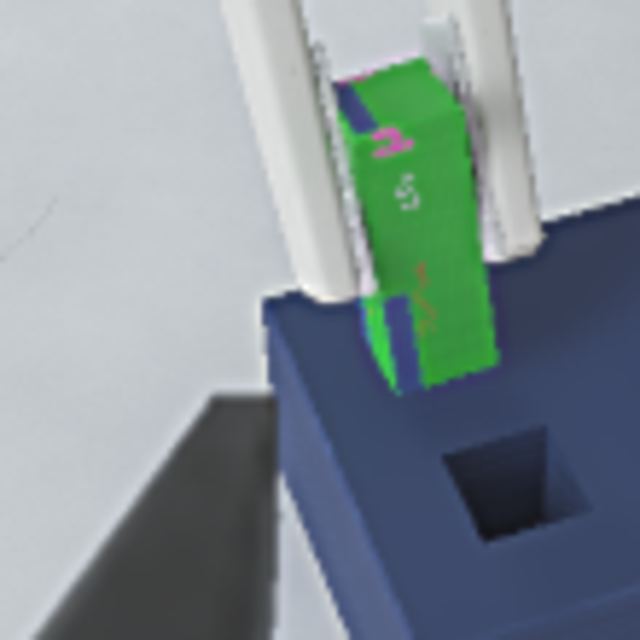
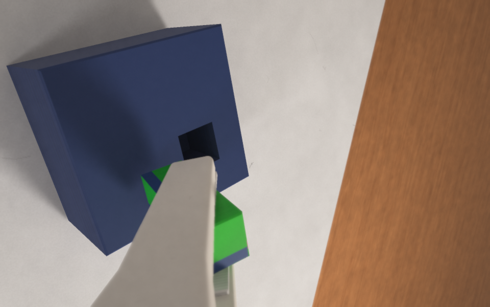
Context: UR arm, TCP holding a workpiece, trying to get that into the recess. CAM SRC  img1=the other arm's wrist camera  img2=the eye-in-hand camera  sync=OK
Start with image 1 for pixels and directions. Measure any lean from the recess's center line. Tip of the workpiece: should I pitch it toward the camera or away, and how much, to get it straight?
Away, 10°
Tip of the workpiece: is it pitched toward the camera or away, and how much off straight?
Toward, 10°
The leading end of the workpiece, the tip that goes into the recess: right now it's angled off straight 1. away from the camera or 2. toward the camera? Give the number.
2
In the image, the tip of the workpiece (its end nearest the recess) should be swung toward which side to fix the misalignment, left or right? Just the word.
left
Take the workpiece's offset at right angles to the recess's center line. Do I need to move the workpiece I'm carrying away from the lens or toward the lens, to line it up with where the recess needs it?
I need to move it toward the lens.
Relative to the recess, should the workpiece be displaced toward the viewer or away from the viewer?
Toward the viewer
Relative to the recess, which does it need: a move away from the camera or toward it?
toward
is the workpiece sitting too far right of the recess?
no
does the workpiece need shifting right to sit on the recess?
yes
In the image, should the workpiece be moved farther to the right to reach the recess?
Yes
